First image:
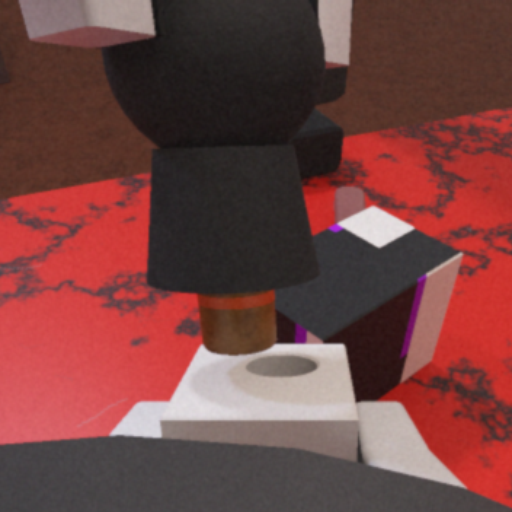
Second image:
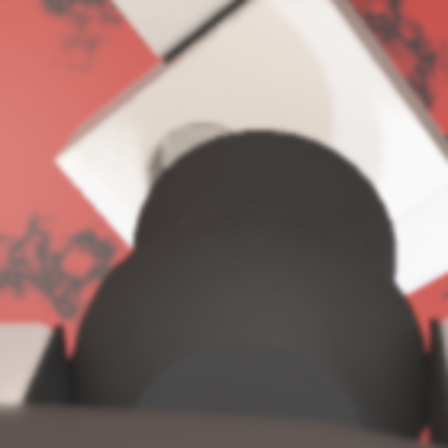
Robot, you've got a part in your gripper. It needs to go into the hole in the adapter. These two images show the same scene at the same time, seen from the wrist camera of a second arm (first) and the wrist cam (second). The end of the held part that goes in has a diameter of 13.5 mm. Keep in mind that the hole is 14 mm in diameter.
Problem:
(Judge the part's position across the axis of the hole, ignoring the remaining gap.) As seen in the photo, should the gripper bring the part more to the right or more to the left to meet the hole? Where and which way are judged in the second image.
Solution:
It should bring it more to the left.
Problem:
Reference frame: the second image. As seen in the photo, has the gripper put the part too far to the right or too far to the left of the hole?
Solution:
It has put it too far to the right.
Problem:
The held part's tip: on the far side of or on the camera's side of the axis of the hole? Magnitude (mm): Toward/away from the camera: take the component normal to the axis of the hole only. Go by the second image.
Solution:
Far side, 0.7 mm
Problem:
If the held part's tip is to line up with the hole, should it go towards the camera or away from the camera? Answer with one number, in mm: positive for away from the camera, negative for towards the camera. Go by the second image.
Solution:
-0.7
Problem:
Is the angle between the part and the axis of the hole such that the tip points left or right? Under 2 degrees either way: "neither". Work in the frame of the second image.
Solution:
neither
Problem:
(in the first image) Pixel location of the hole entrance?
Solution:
[281, 363]
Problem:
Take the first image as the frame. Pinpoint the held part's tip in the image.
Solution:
[240, 344]
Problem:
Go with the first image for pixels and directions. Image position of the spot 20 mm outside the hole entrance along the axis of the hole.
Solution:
[279, 256]
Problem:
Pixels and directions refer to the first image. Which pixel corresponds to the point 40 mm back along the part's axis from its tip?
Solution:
[218, 87]
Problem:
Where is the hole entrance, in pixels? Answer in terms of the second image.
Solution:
[205, 182]
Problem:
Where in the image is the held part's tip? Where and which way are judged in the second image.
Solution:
[270, 221]
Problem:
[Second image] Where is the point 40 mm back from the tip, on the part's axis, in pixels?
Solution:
[254, 371]
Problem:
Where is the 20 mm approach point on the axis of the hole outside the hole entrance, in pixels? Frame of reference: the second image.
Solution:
[187, 238]
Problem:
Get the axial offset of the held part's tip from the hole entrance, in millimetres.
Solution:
5.3 mm
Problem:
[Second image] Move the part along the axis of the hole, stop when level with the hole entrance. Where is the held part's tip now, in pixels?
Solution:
[272, 207]
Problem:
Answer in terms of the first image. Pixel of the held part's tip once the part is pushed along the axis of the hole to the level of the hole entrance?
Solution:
[241, 371]
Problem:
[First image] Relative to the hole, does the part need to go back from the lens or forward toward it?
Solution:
Back from the lens, 4.0 mm.
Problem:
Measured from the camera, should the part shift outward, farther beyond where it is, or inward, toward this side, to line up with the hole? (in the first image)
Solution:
Outward
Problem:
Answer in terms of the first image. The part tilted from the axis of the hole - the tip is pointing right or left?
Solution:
Right
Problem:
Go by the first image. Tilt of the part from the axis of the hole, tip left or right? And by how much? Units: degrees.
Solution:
Right, 2 degrees
